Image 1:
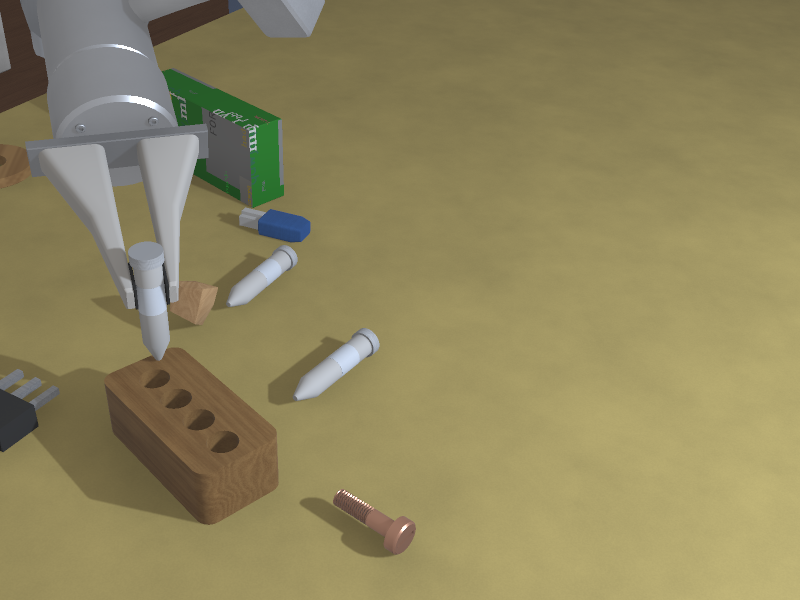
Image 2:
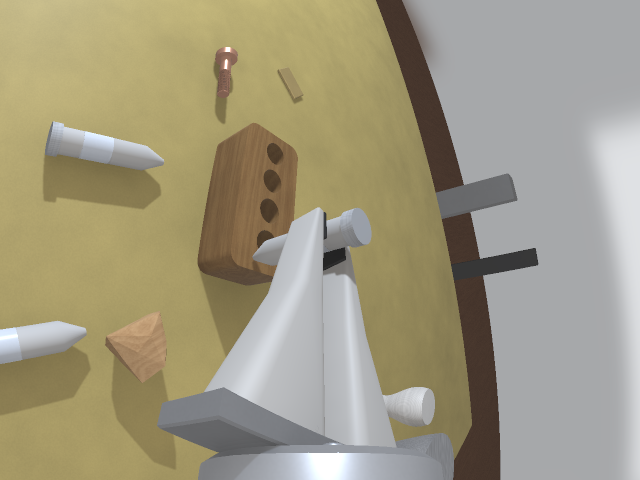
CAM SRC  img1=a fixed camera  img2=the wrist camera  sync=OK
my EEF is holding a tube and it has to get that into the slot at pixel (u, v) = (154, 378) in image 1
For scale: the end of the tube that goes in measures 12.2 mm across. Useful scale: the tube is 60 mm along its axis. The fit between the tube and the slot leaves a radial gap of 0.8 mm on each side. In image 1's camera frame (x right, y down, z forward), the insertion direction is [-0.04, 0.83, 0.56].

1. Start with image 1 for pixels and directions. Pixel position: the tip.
(158, 358)

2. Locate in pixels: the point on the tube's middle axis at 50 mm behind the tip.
(148, 269)

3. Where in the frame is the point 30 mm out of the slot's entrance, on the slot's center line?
(147, 324)

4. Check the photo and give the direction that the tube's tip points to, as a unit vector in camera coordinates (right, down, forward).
[-0.06, 0.80, 0.59]

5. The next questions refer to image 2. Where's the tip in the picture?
(254, 257)

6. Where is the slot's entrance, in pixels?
(266, 243)

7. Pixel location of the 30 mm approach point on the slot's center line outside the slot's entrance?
(312, 230)

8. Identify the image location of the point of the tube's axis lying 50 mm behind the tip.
(340, 232)

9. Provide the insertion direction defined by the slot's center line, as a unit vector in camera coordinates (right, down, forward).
[-0.78, 0.20, 0.59]

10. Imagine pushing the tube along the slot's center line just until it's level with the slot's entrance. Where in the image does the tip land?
(252, 258)

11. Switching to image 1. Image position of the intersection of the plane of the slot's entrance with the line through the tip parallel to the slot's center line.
(159, 361)

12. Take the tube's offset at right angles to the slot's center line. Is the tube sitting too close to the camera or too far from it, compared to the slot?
Too far

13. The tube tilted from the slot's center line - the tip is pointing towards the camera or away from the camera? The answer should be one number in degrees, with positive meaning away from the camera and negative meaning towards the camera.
2

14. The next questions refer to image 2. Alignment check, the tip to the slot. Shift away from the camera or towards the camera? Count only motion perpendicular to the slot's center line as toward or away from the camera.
away

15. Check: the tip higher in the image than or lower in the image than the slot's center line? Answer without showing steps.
lower

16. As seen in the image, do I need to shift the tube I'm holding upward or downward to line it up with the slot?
upward

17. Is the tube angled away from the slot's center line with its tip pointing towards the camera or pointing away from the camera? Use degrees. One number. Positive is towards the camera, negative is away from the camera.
2

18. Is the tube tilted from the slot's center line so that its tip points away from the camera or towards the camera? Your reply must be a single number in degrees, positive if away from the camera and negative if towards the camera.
-2
